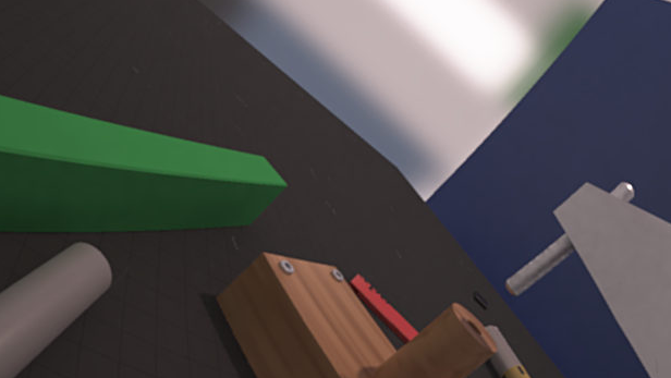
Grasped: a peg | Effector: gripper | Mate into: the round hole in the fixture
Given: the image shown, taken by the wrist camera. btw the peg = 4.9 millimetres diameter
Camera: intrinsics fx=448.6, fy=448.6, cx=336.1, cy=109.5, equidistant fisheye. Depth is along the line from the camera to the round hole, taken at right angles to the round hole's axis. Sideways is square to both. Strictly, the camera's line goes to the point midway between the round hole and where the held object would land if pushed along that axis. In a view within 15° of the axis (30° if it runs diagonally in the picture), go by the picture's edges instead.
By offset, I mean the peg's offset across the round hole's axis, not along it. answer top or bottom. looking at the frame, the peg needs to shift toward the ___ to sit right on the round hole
bottom

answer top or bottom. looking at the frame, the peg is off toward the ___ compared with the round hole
top

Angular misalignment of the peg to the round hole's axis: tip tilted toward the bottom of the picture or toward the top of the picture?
up

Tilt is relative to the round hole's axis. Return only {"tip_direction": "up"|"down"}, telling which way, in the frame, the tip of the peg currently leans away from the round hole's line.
{"tip_direction": "up"}
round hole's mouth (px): [475, 327]
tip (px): [509, 290]
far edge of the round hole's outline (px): [477, 325]
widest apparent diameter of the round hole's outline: 20 px
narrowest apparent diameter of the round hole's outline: 5 px
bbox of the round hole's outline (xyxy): [468, 319, 482, 335]
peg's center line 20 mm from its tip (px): [573, 239]
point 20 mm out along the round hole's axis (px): [534, 272]
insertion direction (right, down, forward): [-0.68, 0.73, 0.10]
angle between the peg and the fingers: 90°
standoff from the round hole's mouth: 12.6 mm
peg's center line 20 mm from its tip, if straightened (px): [567, 232]
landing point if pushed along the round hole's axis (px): [471, 324]
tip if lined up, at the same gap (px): [512, 293]
